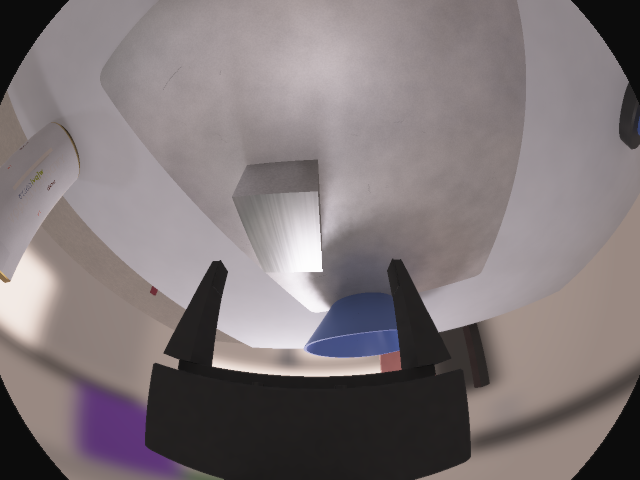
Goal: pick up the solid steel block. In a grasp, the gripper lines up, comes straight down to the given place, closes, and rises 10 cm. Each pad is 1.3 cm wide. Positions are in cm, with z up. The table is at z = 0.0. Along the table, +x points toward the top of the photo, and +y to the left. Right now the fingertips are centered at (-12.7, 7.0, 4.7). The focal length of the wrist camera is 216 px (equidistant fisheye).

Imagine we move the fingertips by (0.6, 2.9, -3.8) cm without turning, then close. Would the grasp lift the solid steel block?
Yes.

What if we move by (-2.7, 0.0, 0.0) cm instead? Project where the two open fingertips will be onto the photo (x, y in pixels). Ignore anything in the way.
(238, 286) and (379, 286)

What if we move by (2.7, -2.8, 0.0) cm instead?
(256, 237) and (447, 234)

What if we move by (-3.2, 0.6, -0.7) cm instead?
(233, 281) and (368, 281)

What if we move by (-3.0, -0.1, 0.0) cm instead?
(241, 288) and (380, 288)

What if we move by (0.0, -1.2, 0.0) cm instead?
(241, 266) and (407, 264)

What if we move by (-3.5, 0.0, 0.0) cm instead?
(240, 291) and (376, 290)

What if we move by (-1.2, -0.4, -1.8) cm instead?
(241, 253) and (384, 251)
